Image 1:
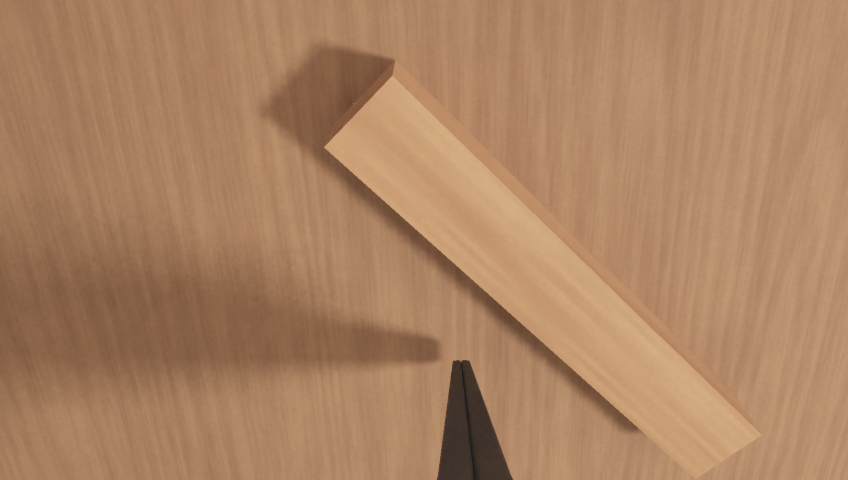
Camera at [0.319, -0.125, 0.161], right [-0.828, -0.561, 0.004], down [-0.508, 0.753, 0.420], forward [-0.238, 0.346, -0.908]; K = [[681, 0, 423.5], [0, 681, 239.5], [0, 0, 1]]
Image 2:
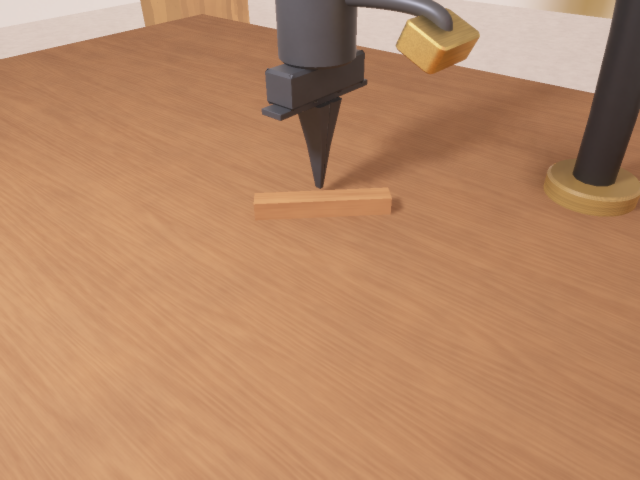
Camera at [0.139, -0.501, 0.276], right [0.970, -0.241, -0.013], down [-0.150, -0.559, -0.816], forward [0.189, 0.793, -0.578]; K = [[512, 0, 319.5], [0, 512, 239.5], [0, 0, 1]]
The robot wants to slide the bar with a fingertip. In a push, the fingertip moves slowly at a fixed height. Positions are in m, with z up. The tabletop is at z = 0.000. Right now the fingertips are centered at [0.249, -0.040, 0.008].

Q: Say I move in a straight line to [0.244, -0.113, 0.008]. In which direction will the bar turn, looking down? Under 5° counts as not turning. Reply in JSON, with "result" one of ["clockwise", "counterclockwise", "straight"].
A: {"result": "clockwise"}
